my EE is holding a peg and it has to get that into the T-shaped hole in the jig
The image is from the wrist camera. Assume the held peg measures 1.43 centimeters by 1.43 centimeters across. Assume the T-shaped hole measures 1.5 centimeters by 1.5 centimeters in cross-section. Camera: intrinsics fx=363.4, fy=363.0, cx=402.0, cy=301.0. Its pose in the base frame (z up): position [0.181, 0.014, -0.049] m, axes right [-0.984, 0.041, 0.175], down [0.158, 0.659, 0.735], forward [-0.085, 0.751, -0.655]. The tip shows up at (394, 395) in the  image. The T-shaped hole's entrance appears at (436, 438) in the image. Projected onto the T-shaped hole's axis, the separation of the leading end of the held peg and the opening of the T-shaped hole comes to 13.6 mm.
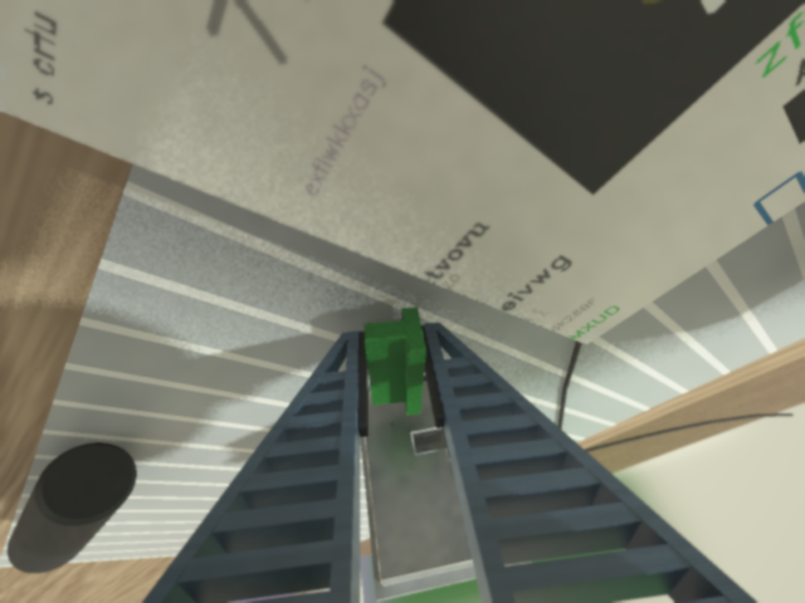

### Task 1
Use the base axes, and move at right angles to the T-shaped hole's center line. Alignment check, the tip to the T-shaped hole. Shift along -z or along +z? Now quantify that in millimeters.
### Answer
+z, 10.8 mm

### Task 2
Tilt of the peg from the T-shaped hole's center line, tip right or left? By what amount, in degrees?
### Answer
left, 3°

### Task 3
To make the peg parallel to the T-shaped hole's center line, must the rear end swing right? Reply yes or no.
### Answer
no

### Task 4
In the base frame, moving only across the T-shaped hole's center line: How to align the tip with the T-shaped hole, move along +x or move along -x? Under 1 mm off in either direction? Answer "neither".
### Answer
-x

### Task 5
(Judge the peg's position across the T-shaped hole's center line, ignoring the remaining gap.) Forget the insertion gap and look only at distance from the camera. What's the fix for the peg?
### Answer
Move it toward the camera.

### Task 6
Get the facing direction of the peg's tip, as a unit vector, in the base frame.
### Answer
[0.05, 1.00, 0.02]

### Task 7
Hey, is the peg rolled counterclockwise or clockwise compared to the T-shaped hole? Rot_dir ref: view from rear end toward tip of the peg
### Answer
clockwise

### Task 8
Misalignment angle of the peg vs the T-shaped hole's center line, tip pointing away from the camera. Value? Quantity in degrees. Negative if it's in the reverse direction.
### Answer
-2

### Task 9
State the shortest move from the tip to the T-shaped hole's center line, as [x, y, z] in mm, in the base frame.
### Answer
[-11.3, 0.0, 10.8]
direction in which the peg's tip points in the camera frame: [0.00, 0.68, 0.73]
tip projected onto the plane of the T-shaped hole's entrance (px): (397, 414)
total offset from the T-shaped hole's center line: 15.6 mm
